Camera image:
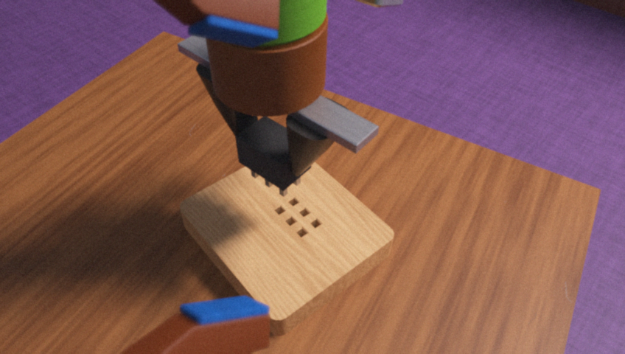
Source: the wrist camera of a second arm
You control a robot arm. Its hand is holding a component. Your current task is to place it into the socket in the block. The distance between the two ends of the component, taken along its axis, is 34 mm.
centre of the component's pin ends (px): (275, 179)
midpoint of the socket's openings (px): (297, 216)
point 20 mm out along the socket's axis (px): (297, 197)
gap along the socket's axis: 35.0 mm
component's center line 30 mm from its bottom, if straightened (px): (274, 144)

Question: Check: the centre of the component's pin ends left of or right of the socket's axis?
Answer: left

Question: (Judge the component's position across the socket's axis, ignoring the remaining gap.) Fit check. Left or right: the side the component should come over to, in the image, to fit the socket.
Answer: Right

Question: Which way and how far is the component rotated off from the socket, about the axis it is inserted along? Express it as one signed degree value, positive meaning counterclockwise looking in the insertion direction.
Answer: +10.0°

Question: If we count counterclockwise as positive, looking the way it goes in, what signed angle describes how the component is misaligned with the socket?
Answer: 10.0°

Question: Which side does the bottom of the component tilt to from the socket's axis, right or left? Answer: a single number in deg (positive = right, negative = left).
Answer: 1.2
